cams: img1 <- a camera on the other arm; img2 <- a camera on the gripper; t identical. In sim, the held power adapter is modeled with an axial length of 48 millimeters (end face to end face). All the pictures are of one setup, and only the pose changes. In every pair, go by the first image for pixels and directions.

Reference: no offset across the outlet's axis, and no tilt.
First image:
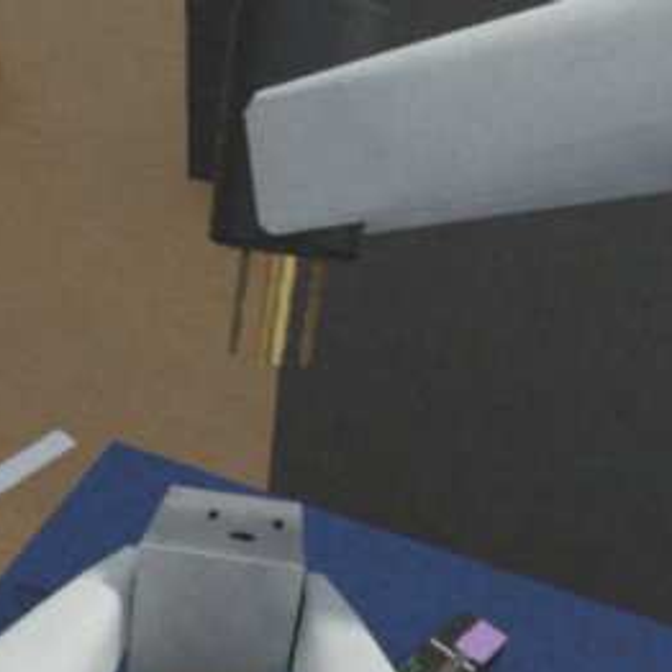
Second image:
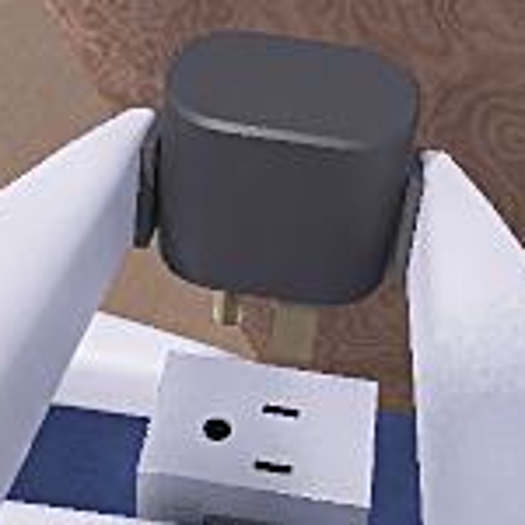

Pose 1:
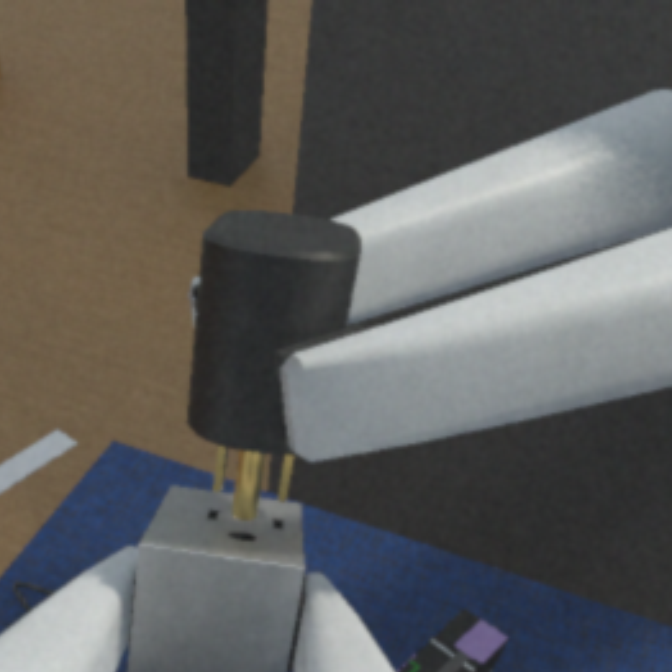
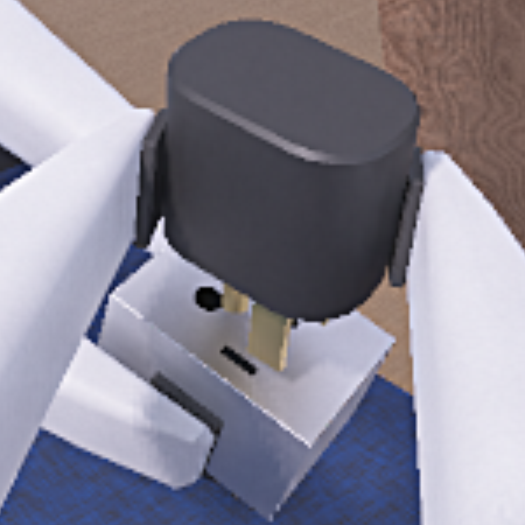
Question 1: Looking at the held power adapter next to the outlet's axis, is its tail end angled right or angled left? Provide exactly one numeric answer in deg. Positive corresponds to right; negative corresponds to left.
0
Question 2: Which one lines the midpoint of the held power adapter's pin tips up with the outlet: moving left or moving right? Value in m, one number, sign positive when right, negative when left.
0.000
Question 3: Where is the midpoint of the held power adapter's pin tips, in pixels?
(247, 502)

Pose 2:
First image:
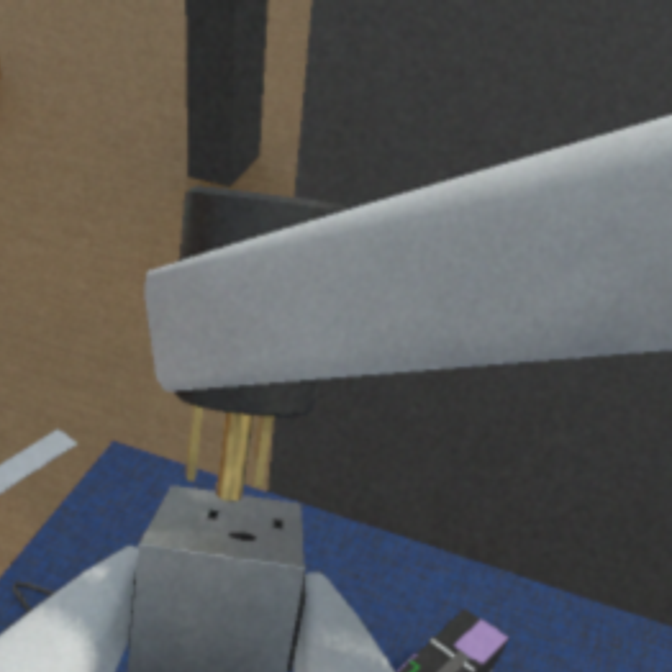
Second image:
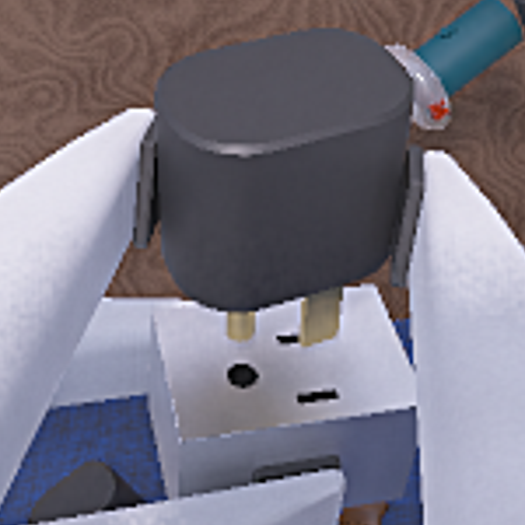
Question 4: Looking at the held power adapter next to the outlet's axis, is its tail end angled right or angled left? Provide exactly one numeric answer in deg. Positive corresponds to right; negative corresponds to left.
0
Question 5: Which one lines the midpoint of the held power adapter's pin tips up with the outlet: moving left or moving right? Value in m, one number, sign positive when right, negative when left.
0.004
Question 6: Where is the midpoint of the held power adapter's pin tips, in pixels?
(225, 487)
